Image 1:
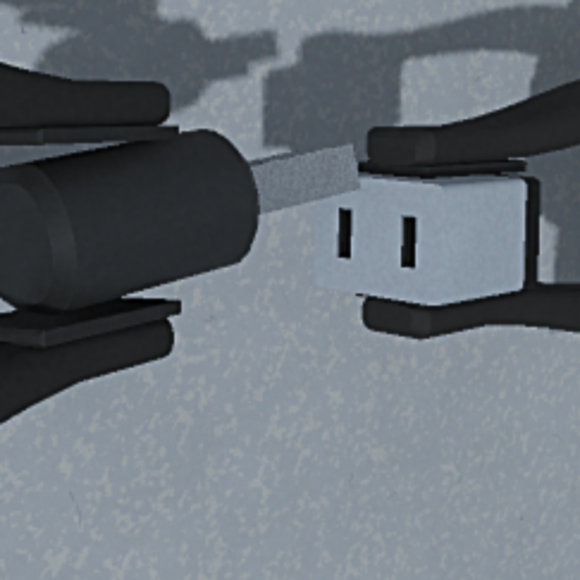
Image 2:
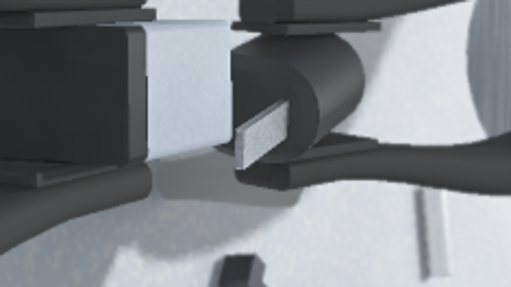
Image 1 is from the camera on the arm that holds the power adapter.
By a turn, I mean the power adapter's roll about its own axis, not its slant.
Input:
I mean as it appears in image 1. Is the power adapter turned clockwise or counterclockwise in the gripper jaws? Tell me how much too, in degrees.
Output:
Counterclockwise, 5 degrees

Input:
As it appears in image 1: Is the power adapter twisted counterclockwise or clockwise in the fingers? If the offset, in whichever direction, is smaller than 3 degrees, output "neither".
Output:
Counterclockwise

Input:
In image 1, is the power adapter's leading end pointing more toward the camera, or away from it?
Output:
Away

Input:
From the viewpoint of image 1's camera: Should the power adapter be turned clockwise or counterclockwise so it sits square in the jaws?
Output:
Clockwise
